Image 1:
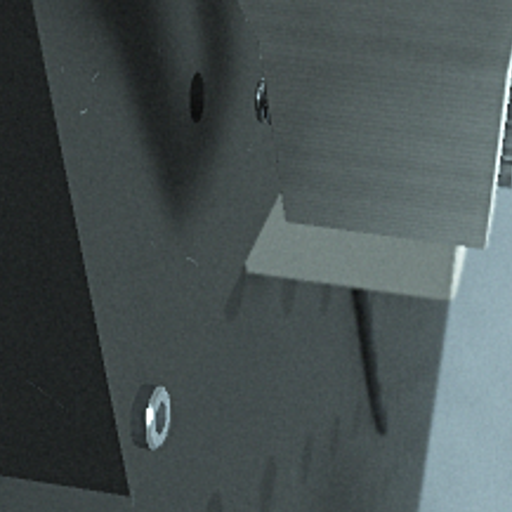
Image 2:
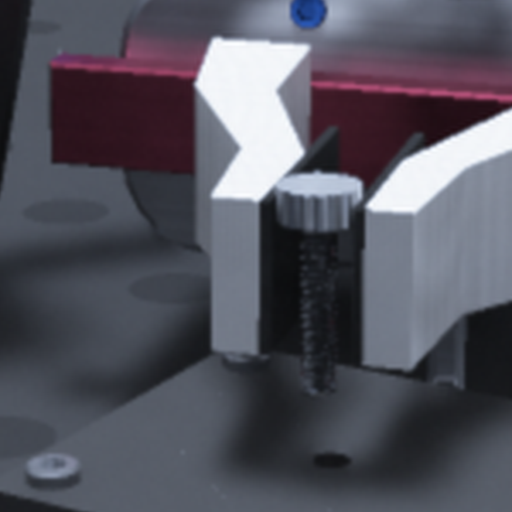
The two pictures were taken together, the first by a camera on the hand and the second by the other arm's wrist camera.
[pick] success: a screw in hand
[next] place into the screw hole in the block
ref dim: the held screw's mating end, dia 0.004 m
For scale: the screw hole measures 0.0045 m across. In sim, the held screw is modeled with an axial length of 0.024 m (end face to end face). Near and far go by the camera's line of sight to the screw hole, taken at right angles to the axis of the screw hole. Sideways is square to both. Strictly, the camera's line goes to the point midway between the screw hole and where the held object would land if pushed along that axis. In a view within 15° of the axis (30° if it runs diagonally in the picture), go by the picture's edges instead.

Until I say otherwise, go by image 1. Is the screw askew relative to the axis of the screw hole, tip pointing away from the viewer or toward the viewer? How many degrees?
away, 1°
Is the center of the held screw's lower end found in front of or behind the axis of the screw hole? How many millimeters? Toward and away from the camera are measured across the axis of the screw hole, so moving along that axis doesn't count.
in front, 3 mm
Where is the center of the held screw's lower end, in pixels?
(260, 100)
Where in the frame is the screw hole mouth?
(197, 98)
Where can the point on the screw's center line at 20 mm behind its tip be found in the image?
(476, 126)
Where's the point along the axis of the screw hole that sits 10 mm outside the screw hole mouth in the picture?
(299, 111)
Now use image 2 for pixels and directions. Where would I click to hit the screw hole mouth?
(330, 460)
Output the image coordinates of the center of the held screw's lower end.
(318, 391)
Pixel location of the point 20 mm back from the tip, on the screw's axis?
(319, 218)
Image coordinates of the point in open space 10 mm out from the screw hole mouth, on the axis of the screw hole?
(331, 375)
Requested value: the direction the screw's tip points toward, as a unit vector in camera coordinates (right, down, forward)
[0.00, 0.98, 0.20]
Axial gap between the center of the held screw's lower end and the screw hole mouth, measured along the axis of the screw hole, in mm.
7 mm
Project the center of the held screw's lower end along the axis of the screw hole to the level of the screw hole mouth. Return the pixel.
(318, 450)
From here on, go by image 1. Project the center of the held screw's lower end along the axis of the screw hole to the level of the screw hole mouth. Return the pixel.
(186, 90)
